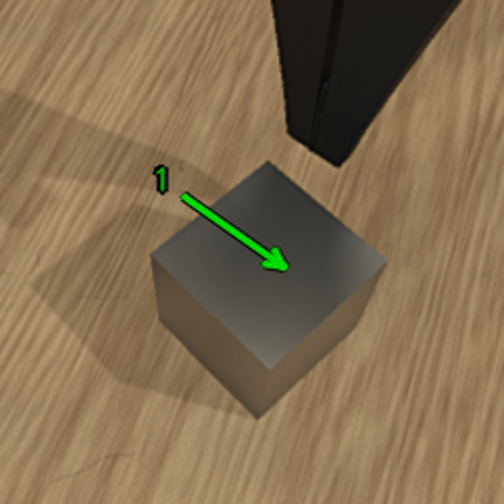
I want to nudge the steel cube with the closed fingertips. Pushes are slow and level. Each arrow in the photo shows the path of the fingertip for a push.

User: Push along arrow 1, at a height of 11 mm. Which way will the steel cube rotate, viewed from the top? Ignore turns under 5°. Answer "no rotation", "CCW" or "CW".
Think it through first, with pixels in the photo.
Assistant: The push goes from (184, 197) to (283, 266).
In the photo, it goes mostly right.
The center of mass is at (262, 293). Projected to the push's height, it's at (260, 306).
The push's line passes above the center of mass.
Pushing right, above the center of mass, turns it clockwise.
Answer: CW
